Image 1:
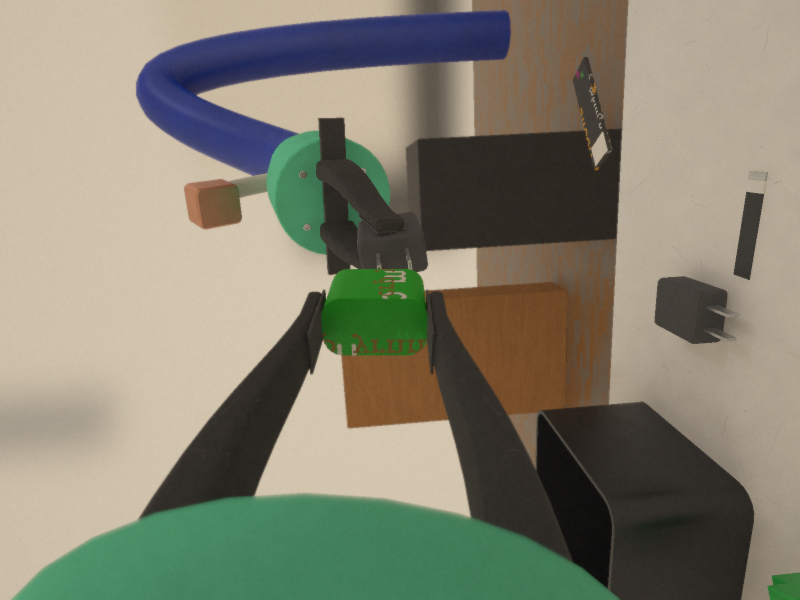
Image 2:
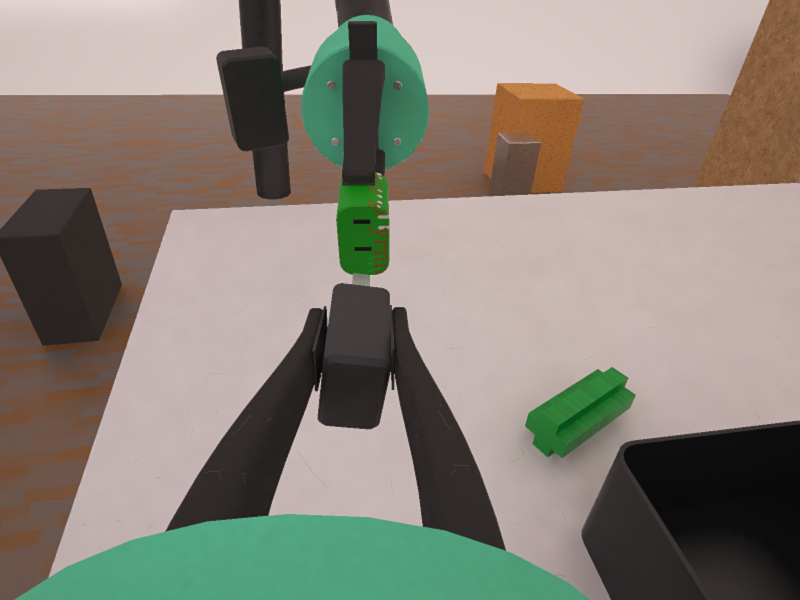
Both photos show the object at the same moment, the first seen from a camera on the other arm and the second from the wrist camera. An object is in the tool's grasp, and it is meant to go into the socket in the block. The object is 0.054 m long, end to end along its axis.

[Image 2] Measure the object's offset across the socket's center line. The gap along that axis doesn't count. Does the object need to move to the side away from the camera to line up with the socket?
No
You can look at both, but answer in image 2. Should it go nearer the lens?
Yes
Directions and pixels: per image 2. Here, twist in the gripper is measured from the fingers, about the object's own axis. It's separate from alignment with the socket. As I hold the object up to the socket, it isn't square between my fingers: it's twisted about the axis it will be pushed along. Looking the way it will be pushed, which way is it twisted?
Clockwise
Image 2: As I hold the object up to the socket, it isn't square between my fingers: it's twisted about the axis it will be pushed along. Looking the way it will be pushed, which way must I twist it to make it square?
Counterclockwise
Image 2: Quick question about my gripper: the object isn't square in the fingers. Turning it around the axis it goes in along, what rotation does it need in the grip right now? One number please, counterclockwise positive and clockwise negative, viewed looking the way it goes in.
9°
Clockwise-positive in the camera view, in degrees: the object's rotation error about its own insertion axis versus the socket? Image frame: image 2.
9°
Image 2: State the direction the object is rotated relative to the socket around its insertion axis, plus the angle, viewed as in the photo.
clockwise, 9°
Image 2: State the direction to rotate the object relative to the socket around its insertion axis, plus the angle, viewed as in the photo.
counterclockwise, 9°
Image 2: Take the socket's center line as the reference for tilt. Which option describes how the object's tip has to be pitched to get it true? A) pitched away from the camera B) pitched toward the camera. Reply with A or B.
B
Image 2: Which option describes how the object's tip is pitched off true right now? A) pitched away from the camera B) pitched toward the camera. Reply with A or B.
A
